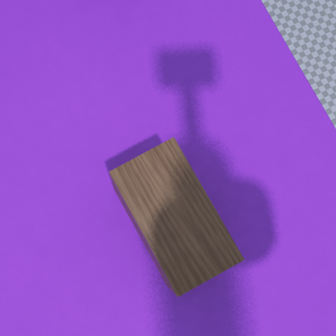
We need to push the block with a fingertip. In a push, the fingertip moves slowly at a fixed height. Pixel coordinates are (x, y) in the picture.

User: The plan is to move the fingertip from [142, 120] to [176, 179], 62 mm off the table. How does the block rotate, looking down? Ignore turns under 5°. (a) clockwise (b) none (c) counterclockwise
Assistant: a
